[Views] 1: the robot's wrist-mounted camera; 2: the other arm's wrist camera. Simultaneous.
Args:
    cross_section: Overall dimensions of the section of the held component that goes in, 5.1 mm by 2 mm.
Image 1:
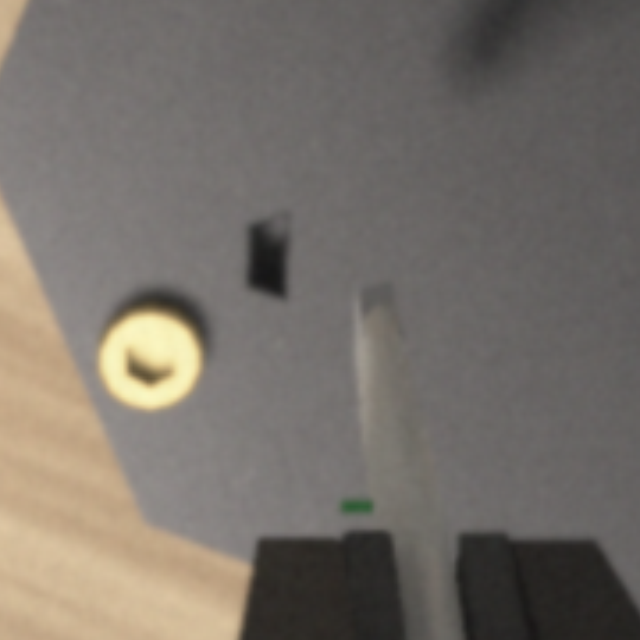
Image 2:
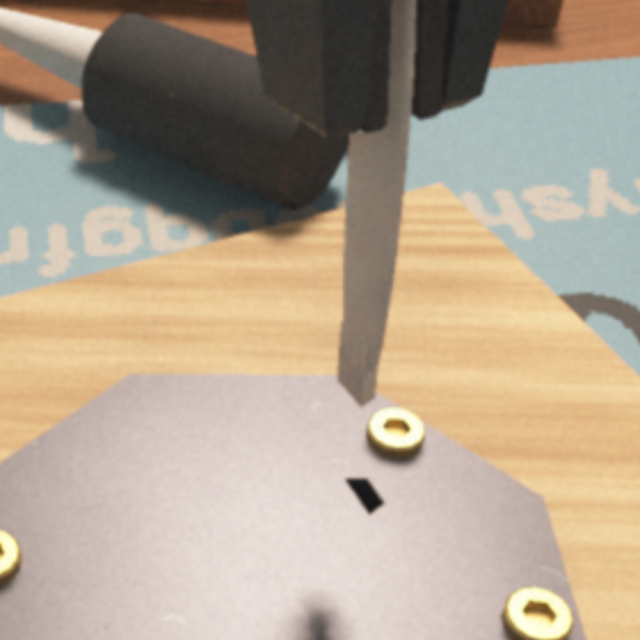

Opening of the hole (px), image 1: (267, 256)
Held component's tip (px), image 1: (372, 320)
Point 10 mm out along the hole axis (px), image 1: (273, 299)
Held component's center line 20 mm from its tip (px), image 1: (400, 481)
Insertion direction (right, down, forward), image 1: [-0.03, -0.27, 0.96]
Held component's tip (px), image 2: (357, 391)
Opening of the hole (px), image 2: (366, 493)
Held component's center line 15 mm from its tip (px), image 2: (367, 270)
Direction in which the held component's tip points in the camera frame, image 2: [0.08, 0.79, 0.60]
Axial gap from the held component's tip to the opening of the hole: 20.8 mm
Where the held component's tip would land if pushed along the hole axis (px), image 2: (335, 518)
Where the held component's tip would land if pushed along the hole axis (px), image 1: (348, 227)

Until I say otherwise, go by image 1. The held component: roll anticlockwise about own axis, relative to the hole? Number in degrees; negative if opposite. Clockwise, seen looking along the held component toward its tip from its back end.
0

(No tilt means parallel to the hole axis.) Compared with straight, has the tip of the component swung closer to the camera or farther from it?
closer

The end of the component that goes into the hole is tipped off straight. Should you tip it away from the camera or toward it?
away

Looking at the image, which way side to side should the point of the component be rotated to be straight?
Left

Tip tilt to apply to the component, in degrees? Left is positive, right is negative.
+2°

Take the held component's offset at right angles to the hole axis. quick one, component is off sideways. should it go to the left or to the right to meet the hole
to the left

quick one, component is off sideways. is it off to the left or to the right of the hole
to the right

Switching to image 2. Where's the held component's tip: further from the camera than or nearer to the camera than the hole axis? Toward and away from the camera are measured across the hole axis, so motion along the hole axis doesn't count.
Nearer

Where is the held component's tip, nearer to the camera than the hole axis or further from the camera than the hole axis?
Nearer
